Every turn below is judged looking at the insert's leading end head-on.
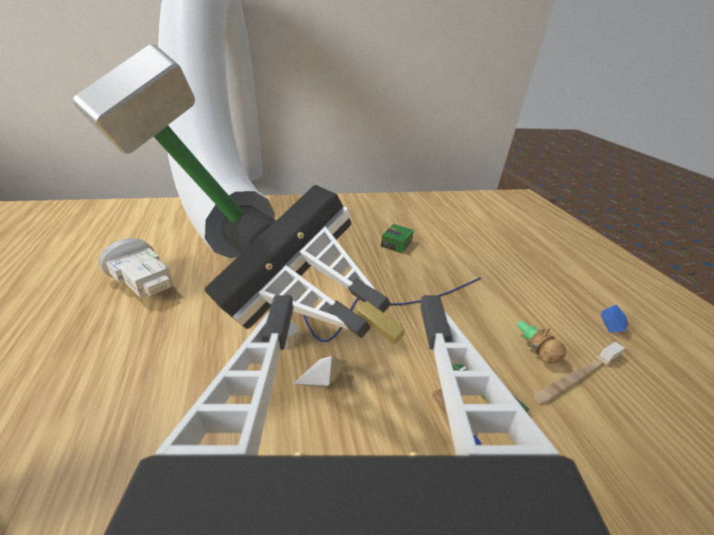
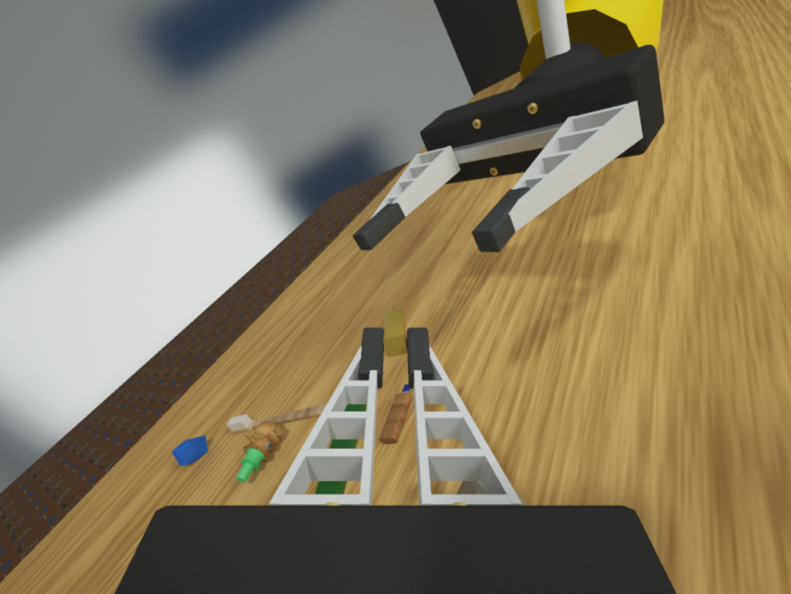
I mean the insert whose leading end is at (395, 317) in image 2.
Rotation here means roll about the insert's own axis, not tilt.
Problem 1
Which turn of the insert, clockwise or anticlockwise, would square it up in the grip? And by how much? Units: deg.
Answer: 13° anticlockwise
